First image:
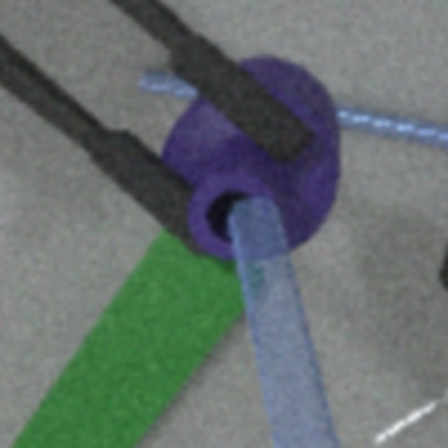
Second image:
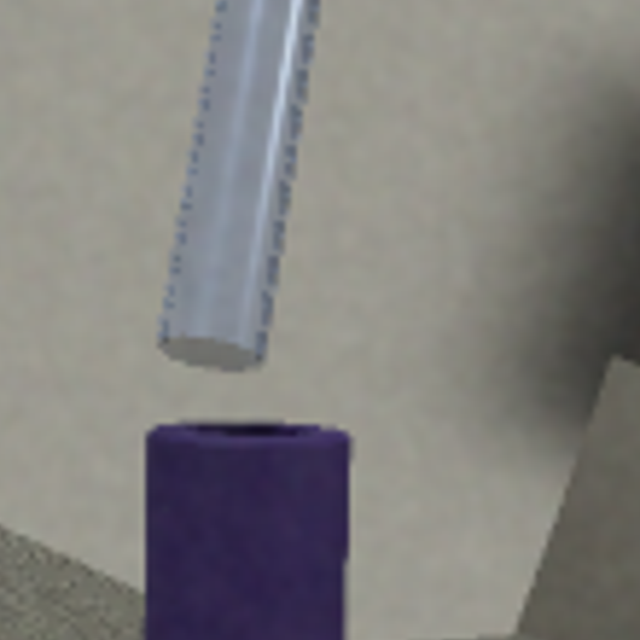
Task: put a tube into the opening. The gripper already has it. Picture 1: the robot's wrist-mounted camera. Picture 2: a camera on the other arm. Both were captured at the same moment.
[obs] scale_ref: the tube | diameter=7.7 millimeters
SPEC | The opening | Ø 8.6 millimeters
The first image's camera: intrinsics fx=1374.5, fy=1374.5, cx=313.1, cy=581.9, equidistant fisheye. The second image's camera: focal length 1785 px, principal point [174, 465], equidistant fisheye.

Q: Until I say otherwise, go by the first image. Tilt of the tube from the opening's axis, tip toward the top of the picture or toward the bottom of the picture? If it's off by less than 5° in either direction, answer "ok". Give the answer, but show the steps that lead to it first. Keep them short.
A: Tip at [254, 218]
50 mm back along its center line: [302, 427]
If it were straight, that would be at [229, 311]
The difference has a component of 124.5 px toward the bottom of the picture
At about 7.89 px/mm, that's 124.5 / 7.89 = 15.8 mm
Its back end leans asin(15.8 / 50) = 18° that way, so its tip points toward the top of the picture
So: up

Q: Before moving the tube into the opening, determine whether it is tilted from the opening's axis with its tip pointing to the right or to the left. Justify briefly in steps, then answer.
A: Tip at [254, 218]
50 mm back along its center line: [302, 427]
If it were straight, that would be at [229, 311]
The difference has a component of 70.1 px to the right
At about 8.35 px/mm, that's 70.1 / 8.35 = 8.4 mm
Its back end leans asin(8.4 / 50) = 10° that way, so its tip points to the left
So: left
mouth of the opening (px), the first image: [234, 217]
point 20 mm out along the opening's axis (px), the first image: [223, 247]
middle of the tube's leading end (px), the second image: [209, 354]
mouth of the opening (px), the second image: [249, 430]
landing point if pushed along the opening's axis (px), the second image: [208, 426]
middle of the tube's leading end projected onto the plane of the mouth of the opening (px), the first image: [256, 211]

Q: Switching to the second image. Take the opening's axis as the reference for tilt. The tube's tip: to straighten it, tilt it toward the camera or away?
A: Away, by 20°.

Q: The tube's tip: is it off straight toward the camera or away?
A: Toward, by 20°.
